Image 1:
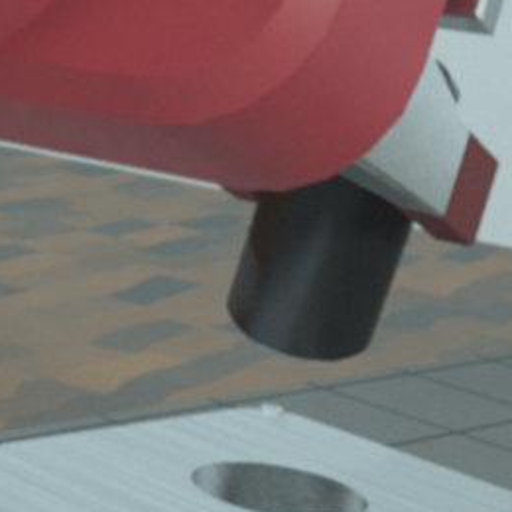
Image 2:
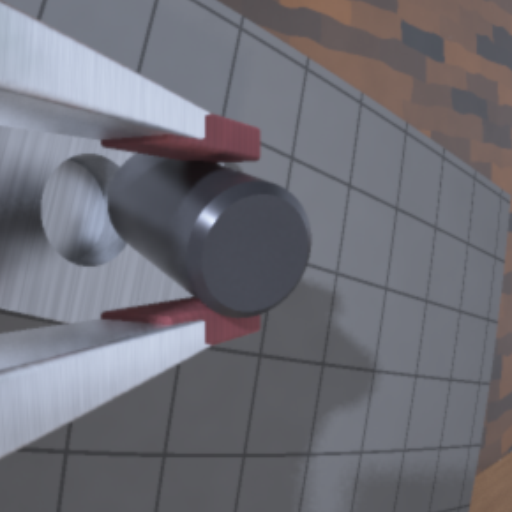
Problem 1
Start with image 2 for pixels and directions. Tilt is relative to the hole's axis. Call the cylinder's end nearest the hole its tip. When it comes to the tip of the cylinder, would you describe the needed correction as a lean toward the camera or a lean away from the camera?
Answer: Toward

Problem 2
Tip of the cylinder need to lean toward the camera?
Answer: Yes

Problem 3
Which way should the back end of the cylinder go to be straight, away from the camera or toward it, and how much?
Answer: Away from the camera, 16.6 degrees.

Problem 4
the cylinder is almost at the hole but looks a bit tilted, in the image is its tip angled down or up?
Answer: its tip is angled up.

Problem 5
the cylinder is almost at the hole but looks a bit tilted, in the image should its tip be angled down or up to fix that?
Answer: its tip should be angled down.

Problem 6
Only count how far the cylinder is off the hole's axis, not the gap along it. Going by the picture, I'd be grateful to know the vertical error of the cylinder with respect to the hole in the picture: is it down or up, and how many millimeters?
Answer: Up, 2.2 mm
